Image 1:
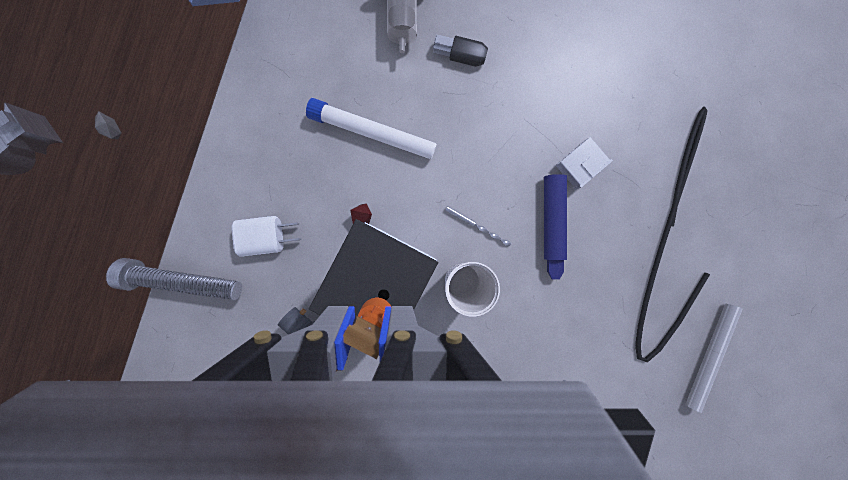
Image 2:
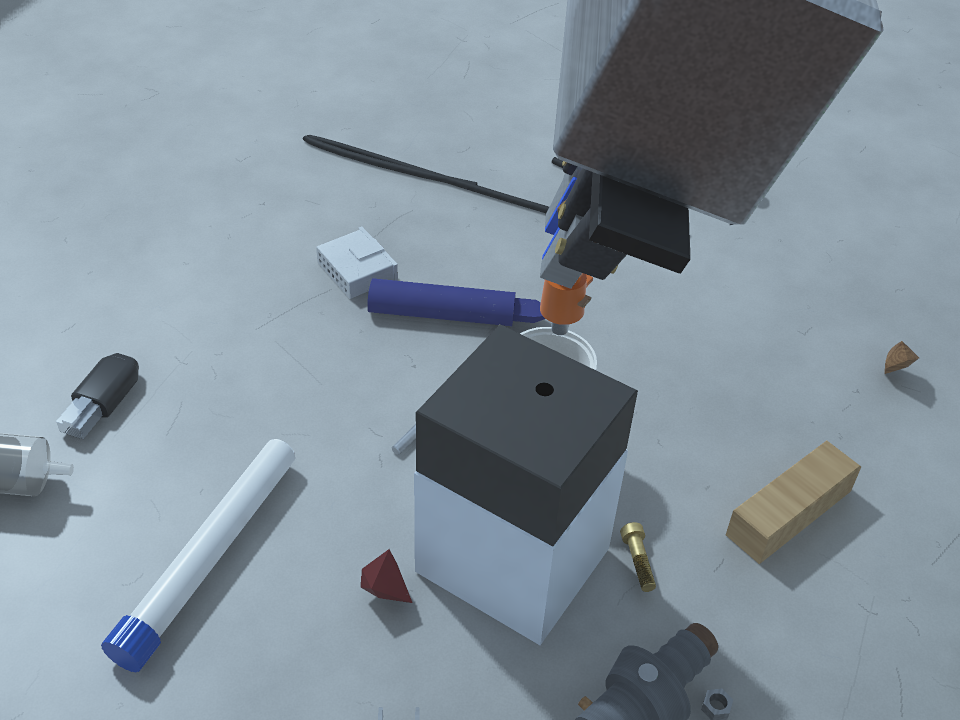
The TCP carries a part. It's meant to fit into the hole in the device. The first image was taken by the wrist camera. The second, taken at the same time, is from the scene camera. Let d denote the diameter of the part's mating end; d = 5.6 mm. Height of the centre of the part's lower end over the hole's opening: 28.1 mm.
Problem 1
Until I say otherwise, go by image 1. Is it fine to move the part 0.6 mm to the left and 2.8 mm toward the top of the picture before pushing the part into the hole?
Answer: Yes. It's already straight, so go ahead.
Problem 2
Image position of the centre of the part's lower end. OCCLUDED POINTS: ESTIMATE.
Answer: (378,310)
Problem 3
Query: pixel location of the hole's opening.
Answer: (383,295)
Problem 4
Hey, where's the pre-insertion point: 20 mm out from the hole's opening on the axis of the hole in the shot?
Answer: (379,301)
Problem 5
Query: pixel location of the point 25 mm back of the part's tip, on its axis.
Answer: (372,322)
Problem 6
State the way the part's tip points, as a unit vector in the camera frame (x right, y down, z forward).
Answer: [-0.02, 0.02, 1.00]
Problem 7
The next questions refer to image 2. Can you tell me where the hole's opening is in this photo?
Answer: (544,389)
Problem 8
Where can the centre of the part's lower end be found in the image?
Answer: (559,329)
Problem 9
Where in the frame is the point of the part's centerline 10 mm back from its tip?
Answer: (562,306)
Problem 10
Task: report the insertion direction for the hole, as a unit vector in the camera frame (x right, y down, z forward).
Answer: [-0.04, 0.70, 0.71]
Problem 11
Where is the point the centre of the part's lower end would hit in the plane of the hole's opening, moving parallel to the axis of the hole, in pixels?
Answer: (552,388)
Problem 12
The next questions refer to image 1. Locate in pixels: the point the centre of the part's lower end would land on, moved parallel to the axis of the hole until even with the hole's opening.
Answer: (384,300)
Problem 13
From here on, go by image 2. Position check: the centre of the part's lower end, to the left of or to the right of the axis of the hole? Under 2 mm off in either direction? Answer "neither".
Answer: right
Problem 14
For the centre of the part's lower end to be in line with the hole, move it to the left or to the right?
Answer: left
